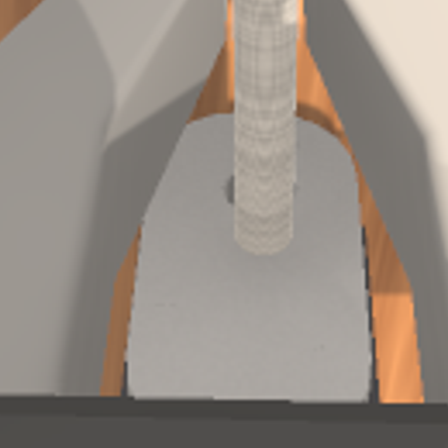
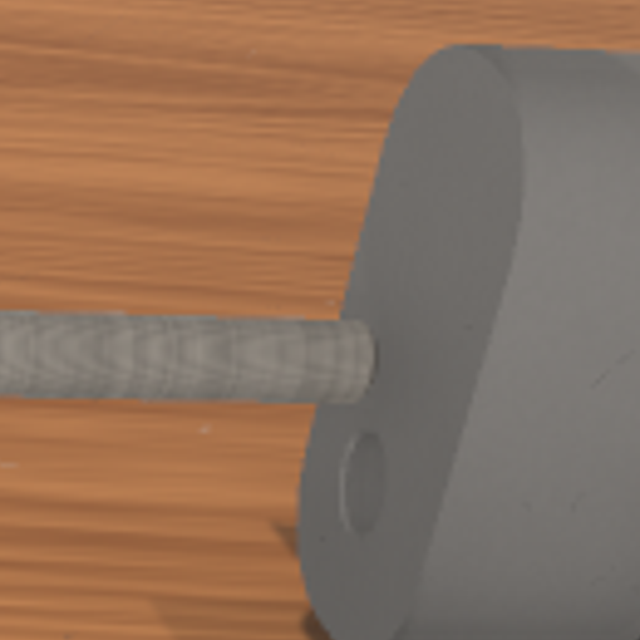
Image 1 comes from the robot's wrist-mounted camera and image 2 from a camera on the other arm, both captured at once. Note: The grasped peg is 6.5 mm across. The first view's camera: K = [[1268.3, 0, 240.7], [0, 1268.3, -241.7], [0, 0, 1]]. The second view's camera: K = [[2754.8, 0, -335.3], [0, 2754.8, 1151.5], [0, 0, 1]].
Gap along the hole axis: 2 mm
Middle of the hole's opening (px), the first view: x=260, y=187
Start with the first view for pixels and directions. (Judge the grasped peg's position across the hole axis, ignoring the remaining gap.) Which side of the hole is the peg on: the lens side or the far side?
the lens side
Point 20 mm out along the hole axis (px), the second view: x=134, y=480
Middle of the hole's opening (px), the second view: x=362, y=483
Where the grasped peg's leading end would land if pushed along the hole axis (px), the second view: x=392, y=363
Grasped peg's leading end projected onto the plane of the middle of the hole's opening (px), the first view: x=263, y=253
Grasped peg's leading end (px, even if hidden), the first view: x=263, y=238
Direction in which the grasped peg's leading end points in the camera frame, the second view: [0.98, -0.04, 0.20]
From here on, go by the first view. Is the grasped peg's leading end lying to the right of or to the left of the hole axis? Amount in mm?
0 mm
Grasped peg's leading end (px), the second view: x=364, y=362
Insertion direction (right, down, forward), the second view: [0.98, -0.04, 0.20]
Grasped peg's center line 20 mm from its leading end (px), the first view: x=264, y=96
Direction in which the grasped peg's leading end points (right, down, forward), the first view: [0.00, 0.90, 0.43]
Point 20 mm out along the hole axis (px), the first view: x=261, y=52
